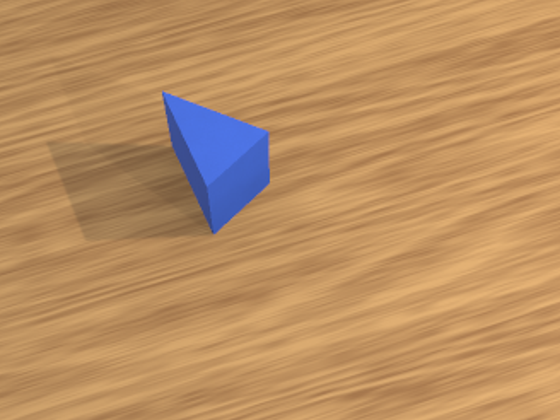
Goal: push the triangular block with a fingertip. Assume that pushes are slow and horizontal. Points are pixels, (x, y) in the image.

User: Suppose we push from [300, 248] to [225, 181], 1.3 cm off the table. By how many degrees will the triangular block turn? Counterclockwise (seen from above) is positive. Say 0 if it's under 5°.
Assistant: 0
